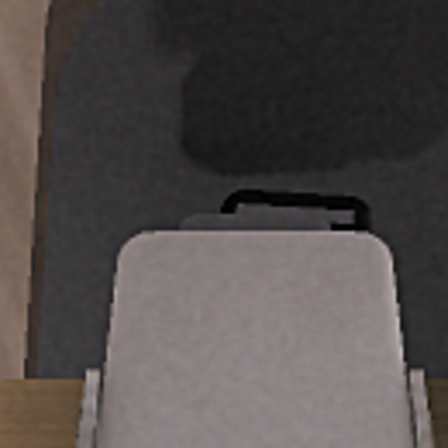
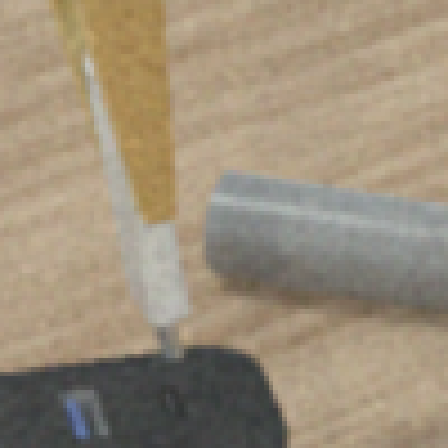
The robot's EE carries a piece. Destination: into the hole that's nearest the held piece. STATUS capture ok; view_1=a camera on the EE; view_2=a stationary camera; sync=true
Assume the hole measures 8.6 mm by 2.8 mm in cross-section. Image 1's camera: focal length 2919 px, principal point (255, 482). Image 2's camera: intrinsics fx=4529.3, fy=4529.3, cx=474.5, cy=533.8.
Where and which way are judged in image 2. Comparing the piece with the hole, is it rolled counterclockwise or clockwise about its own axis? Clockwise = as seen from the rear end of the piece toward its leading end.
counterclockwise
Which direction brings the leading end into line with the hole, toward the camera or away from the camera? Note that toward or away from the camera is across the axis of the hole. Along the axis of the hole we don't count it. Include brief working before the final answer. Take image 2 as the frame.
Image 2: leading end at (168, 348), hole at (171, 401)
Image 1: leading end at (255, 234), hole at (296, 217)
Let g be the gap along the axis, d the offset away from image 2's camera, and s the offset to the right in image 2
s ≈ 0.1 mm
In image 2 it looks 7.4 mm out along the axis: 0.85 g + 0.52 d = 7.4
In image 1 it looks -2.4 mm across the axis (right is positive): -0.81 d + 0.59 s = -2.4
Solving: g = 6.8 mm, d = 3.0 mm
Final answer: toward
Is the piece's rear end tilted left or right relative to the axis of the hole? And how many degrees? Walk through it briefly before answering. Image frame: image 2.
Leading end at (168, 348)
10 mm back along its center line: (156, 285)
If it were straight, that would be at (165, 286)
The difference has a component of 9.0 px left
At about 7.25 px/mm, that's 9.0 / 7.25 = 1.2 mm
Its rear end leans asin(1.2 / 10) = 7° that way, so its leading end points right
Final answer: left, 7 degrees
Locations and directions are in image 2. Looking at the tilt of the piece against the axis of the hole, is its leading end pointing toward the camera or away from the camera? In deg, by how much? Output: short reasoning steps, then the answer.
If it were straight, the piece would be seen about 59° from end-on
It's seen about 63° from end-on
Its rear end leans 63 - 59 = 4° away from the camera, so its leading end points toward the camera
Final answer: toward, 4 degrees
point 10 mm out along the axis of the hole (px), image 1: (315, 263)
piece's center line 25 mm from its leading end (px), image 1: (255, 426)
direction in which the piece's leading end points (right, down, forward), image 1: [0.00, -0.43, 0.90]
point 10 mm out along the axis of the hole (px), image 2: (167, 339)
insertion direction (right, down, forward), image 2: [0.01, 0.83, 0.55]
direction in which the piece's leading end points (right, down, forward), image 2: [0.14, 0.85, 0.51]
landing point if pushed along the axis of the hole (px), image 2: (171, 389)
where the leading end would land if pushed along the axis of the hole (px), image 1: (244, 203)
